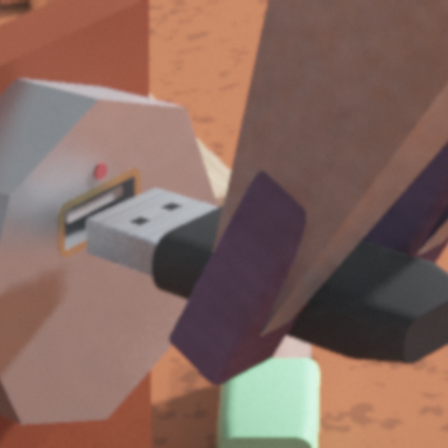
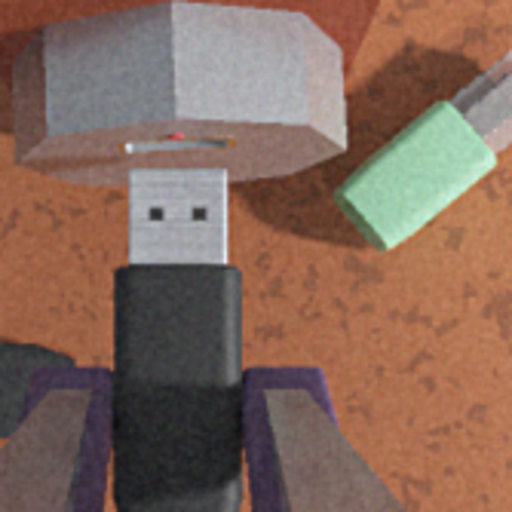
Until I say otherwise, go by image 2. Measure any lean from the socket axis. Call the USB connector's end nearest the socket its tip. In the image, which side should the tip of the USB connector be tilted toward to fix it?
Left
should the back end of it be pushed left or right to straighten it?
right
